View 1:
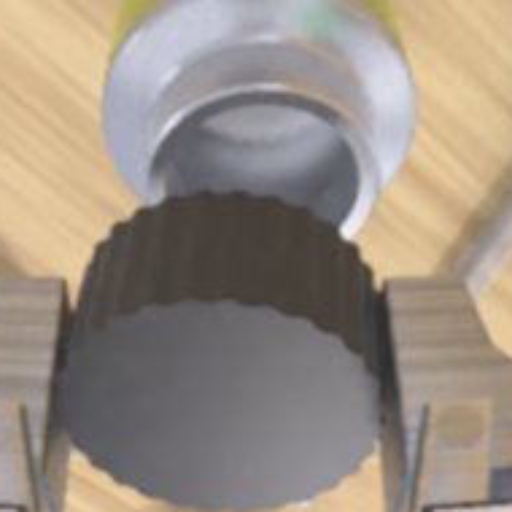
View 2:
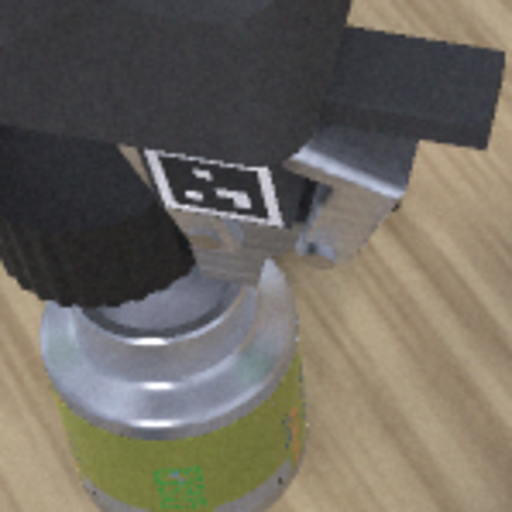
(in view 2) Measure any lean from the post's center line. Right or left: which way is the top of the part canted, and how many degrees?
Left, 3.7 degrees
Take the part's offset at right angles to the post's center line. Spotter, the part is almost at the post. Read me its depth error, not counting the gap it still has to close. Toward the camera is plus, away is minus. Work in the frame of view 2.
+2.2 mm
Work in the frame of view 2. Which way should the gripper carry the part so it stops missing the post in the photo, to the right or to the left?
It should carry it to the right.
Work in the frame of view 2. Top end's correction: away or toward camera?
toward
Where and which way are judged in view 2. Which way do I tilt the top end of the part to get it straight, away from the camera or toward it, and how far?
Toward the camera, 1.6 degrees
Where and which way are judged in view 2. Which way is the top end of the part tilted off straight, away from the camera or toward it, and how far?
Away from the camera, 1.6 degrees
